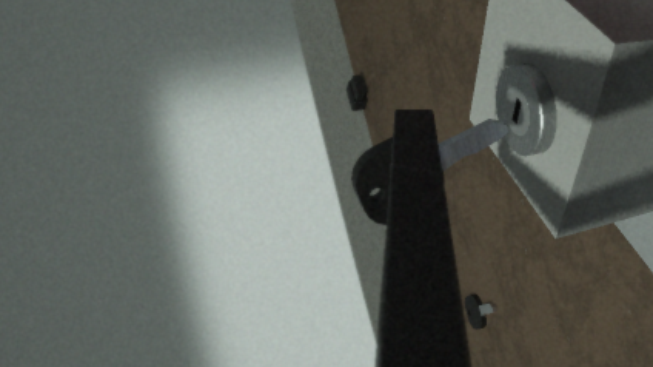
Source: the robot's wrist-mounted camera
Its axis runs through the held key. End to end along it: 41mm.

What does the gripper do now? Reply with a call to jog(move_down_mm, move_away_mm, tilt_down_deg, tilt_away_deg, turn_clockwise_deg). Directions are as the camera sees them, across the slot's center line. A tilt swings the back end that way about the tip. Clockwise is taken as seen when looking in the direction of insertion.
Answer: jog(-3.5, 4.0, -15, -7, 11)

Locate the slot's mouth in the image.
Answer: (517, 111)

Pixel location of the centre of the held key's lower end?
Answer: (505, 126)

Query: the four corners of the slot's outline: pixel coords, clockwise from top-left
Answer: (517, 96), (521, 102), (516, 125), (512, 119)

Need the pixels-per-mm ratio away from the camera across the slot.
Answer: 1.8

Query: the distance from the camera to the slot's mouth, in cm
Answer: 17.7 cm

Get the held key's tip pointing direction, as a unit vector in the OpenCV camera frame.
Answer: [0.88, -0.44, 0.19]

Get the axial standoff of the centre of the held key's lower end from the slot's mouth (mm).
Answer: 6.3

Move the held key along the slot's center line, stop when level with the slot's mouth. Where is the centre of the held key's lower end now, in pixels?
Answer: (526, 123)
